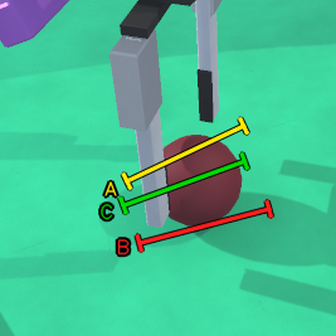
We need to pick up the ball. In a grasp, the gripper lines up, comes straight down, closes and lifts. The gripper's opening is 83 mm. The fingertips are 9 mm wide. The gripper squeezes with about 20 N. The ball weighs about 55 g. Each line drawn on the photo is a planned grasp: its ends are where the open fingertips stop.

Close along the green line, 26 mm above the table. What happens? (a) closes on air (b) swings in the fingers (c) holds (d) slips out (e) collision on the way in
c
